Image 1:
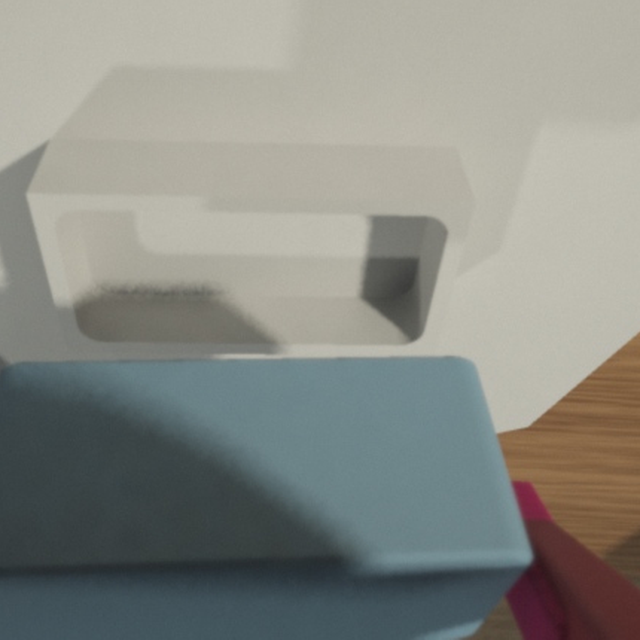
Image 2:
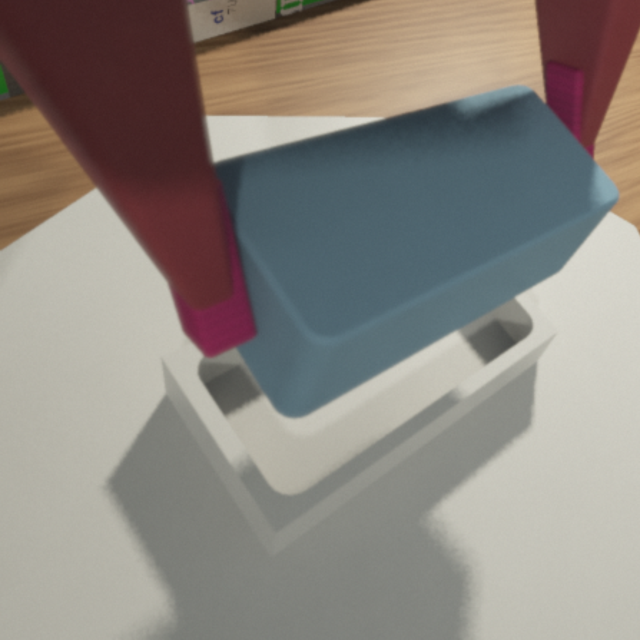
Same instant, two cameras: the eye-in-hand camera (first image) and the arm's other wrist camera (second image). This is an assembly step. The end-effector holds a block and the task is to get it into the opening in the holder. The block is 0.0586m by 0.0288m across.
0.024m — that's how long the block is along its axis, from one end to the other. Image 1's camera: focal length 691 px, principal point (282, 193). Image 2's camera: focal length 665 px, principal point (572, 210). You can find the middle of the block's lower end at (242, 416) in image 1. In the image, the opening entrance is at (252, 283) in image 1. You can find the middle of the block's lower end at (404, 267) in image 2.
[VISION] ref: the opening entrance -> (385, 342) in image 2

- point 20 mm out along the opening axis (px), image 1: (249, 386)
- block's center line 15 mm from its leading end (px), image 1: (243, 532)
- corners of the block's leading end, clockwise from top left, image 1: (0, 362), (474, 355), (430, 459), (43, 468)
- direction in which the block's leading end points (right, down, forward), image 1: [-0.05, -0.68, 0.73]
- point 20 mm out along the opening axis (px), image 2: (405, 287)
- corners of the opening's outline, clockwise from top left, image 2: (187, 361), (456, 230), (541, 327), (283, 505)
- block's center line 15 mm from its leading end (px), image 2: (430, 216)
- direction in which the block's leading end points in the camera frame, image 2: [-0.44, 0.59, 0.68]
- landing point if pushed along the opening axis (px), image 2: (379, 340)
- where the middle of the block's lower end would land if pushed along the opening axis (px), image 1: (247, 279)
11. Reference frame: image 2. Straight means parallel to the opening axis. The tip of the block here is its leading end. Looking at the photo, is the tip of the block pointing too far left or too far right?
It's pointing too far left.
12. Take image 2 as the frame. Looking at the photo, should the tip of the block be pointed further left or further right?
It should be pointed further right.
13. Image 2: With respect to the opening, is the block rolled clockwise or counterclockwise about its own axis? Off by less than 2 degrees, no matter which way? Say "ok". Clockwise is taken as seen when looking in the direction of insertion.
ok
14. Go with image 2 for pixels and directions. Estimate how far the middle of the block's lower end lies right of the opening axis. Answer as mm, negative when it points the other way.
-1.3
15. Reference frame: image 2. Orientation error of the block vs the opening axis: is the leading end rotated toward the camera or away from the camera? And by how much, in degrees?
away, 0.7 degrees
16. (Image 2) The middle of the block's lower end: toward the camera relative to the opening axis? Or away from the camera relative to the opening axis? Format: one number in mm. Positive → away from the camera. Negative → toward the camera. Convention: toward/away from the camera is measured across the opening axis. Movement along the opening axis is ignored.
0.0
